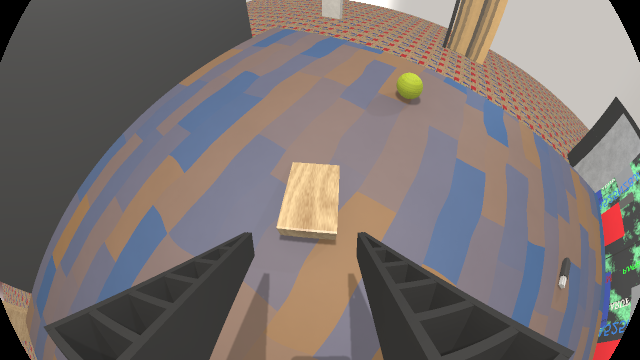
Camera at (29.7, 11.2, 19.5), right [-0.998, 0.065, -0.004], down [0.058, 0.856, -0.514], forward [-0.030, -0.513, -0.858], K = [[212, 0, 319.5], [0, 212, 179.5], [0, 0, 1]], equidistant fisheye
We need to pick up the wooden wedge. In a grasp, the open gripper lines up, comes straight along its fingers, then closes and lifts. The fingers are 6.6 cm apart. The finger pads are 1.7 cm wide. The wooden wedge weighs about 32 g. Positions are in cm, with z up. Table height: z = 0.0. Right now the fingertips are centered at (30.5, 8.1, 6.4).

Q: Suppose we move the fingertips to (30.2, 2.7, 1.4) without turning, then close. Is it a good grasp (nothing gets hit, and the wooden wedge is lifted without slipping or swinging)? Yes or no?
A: Yes

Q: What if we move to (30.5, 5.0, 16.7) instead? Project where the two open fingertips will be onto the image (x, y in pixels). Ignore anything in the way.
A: (187, 69) and (387, 55)

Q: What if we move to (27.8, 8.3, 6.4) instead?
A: (295, 245) and (398, 241)
